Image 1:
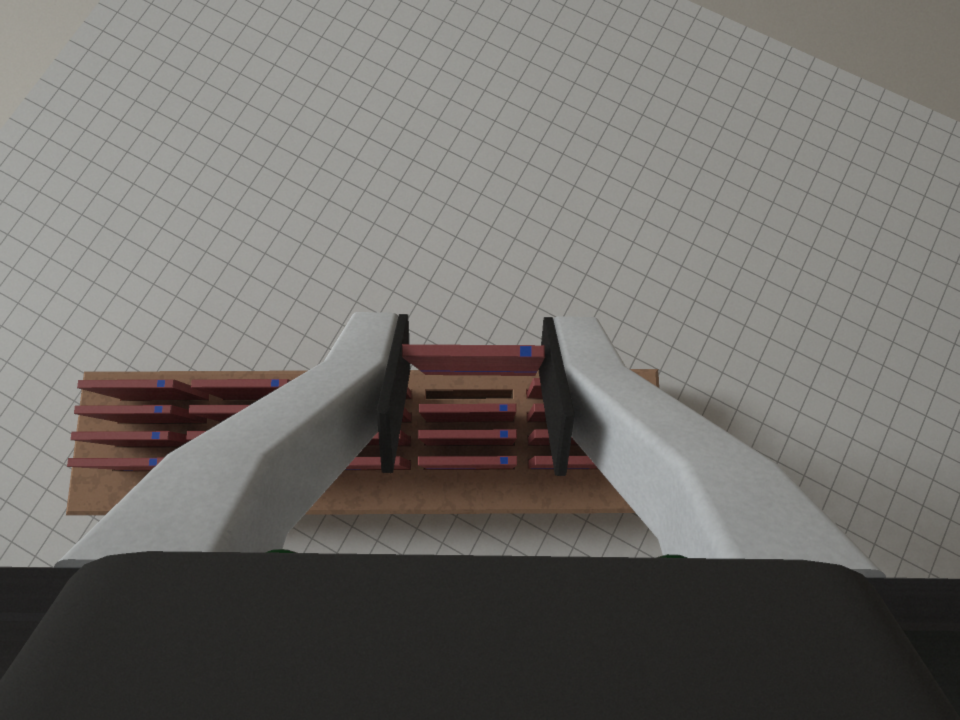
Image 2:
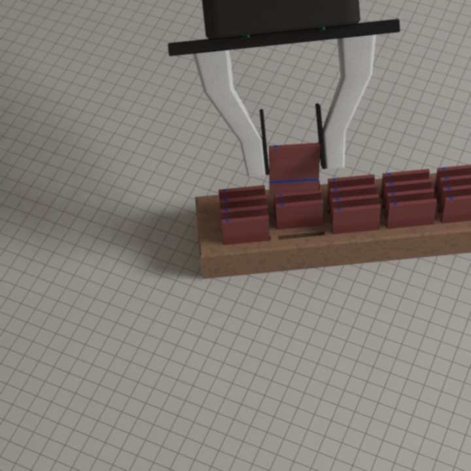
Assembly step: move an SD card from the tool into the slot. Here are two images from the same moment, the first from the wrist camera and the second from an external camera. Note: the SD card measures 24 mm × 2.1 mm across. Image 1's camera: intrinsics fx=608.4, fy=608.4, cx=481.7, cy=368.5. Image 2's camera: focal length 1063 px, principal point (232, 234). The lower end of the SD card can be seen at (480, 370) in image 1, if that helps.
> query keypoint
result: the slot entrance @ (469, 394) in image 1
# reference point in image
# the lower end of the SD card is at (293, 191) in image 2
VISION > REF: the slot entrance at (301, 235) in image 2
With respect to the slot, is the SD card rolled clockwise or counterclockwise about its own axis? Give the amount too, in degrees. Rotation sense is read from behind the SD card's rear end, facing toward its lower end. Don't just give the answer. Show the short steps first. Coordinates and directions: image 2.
Across its lower end, its midline runs from (269, 193) to (318, 190)
Matched to the slot, that would run from (269, 193) to (318, 189)
So it's rolled about 1° clockwise
Final answer: 1° clockwise
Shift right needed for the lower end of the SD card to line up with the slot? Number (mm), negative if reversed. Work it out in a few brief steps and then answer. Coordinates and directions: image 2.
Lower end at (293, 191), slot at (301, 235)
Gap along the axis ≈ 36.9 mm
Pushed straight in, it lands at (294, 234)
Its miss has a component of 6.3 px left
Scale that way ≈ 1.93 px/mm
Offset = 6.3 / 1.93 = 3.3 mm
Final answer: +3.3
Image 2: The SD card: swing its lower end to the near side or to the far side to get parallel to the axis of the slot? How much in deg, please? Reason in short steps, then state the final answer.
If it were straight, the SD card would be seen about 37° from end-on
It's seen about 43° from end-on
Its rear end leans 43 - 37 = 6° to the far side, so its lower end points to the near side
Final answer: 6° to the far side
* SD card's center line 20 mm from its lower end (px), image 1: (476, 359)
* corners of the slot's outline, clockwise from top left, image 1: (425, 390), (512, 389), (513, 398), (425, 398)
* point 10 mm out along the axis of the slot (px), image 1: (468, 388)
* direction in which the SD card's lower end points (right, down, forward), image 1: [0.04, 0.11, 0.99]
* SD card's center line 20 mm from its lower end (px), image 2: (294, 163)
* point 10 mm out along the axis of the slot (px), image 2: (300, 223)
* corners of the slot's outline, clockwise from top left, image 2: (277, 235), (324, 230), (324, 234), (277, 239)
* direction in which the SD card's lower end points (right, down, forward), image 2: [0.03, 0.65, 0.76]
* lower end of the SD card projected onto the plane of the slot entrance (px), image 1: (480, 396)
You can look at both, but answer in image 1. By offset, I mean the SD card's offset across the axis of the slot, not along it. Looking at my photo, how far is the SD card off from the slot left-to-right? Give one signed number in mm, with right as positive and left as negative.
+3.2 mm
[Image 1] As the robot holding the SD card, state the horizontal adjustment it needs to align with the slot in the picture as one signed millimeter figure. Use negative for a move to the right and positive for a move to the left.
+3.2 mm
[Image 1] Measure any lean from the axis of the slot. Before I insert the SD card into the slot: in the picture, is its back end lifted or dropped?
Dropped
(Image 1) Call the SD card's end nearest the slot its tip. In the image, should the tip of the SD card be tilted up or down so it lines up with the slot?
down
